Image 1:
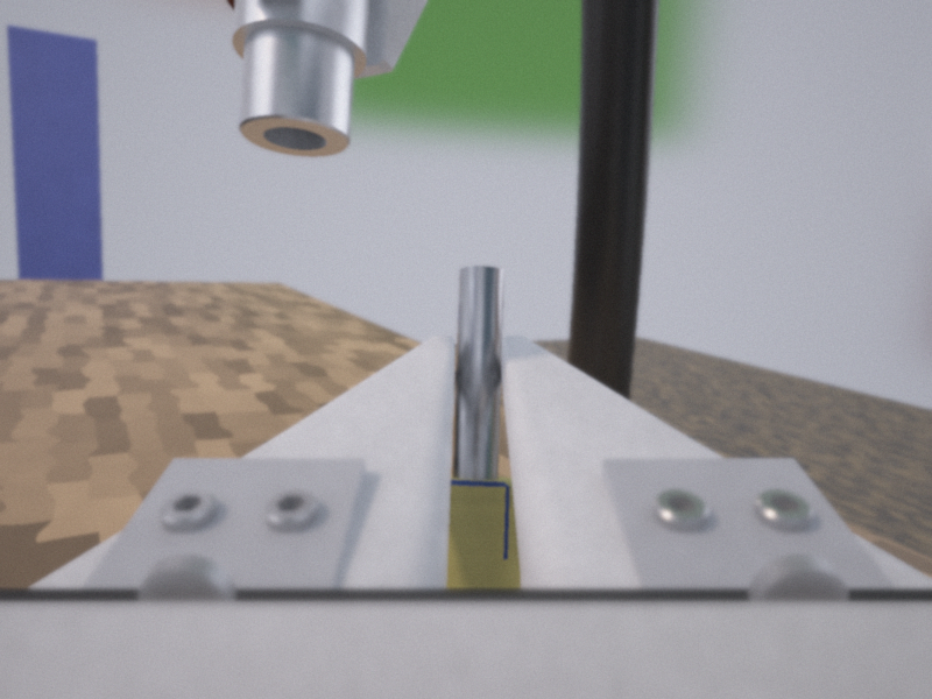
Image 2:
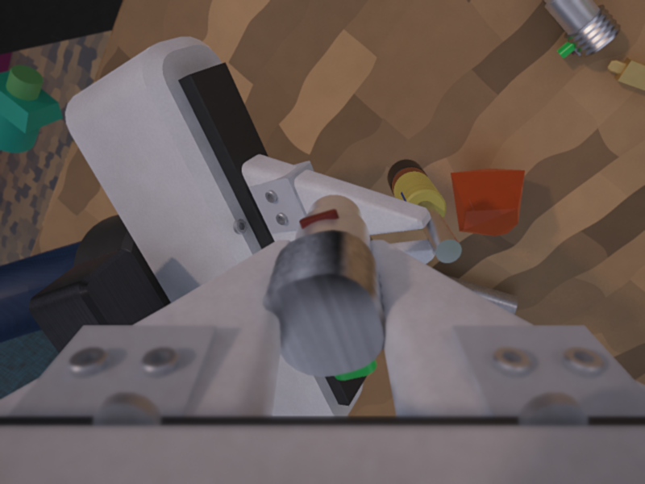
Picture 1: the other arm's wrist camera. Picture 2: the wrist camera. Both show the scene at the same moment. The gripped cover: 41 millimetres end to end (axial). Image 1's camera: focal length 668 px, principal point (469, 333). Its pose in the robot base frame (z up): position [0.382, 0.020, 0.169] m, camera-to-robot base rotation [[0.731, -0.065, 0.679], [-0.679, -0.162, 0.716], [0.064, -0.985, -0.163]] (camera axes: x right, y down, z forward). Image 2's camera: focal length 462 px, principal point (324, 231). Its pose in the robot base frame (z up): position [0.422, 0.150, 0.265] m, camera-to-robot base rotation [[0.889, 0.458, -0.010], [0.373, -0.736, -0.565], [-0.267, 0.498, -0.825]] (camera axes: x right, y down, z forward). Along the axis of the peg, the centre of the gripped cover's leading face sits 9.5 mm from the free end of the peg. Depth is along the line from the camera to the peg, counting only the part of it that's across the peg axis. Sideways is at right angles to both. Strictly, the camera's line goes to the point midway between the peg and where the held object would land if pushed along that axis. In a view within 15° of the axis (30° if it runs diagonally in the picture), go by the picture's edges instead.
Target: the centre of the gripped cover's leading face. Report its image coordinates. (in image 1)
(295, 139)
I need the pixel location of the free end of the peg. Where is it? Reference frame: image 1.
(482, 271)
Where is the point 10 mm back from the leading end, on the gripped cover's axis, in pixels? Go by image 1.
(300, 56)
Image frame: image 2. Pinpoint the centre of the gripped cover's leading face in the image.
(334, 220)
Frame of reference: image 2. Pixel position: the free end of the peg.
(448, 251)
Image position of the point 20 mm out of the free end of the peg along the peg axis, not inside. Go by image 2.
(471, 290)
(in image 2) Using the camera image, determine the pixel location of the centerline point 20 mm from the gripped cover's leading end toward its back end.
(330, 261)
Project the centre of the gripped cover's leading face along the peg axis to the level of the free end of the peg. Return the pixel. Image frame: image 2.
(333, 206)
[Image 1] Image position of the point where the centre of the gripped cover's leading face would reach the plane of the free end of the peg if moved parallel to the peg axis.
(289, 217)
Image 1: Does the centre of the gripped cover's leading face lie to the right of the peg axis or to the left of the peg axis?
left
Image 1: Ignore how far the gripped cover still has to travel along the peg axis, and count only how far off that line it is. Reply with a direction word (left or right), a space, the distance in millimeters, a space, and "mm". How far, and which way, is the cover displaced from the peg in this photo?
left 25.0 mm
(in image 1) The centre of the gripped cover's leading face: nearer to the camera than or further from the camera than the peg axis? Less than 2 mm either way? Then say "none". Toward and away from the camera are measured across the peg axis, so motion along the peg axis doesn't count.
nearer
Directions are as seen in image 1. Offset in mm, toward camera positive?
19.8 mm
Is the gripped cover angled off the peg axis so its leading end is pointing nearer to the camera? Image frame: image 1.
no
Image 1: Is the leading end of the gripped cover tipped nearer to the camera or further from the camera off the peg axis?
further
